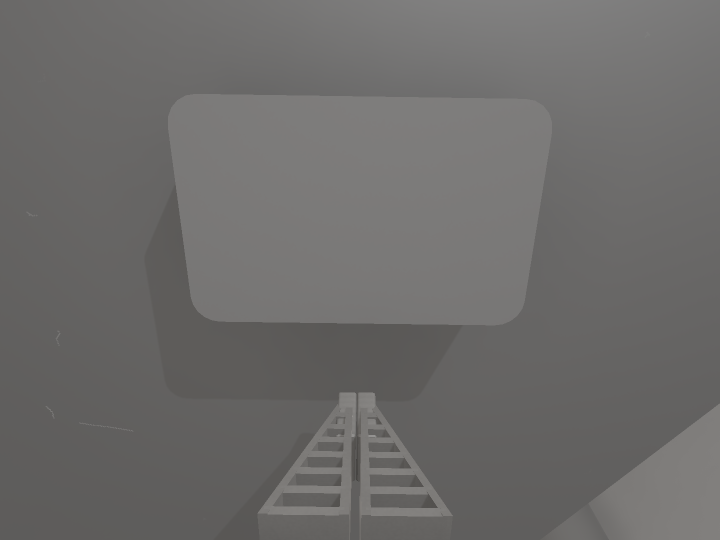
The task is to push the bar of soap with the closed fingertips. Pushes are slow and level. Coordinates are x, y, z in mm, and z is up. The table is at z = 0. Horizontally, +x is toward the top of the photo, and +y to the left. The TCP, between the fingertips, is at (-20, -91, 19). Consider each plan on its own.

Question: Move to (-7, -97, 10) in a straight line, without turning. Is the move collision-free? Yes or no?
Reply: Yes

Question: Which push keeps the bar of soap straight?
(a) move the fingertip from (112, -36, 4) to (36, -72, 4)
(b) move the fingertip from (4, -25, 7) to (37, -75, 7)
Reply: (b)

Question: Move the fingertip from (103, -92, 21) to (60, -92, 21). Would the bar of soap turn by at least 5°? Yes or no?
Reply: No

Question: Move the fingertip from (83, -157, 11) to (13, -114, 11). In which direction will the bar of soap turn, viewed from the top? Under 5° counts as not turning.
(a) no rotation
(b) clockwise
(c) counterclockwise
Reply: b

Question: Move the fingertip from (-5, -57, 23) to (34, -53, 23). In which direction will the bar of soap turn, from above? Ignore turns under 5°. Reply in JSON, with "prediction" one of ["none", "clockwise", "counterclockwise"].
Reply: {"prediction": "clockwise"}

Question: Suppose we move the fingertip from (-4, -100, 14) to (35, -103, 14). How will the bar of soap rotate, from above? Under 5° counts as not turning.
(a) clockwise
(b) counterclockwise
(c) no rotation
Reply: b

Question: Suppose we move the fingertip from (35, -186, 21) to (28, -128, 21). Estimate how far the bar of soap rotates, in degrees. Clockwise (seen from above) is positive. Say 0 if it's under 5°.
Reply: 6

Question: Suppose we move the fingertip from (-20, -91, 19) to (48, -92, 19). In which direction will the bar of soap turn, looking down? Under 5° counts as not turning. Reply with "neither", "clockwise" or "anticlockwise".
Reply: neither

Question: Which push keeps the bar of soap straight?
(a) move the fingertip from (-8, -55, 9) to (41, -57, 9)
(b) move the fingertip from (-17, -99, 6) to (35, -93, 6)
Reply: (b)
